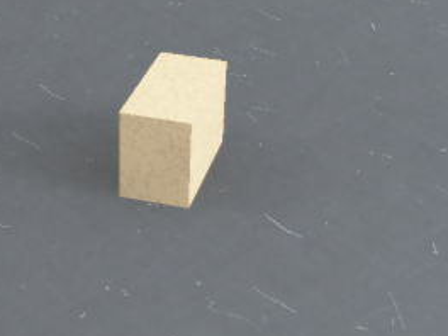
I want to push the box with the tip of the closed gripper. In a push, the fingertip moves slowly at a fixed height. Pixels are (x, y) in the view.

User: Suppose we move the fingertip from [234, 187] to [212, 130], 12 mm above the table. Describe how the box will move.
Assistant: It slides, and turns counterclockwise by about 15° (seen from above).
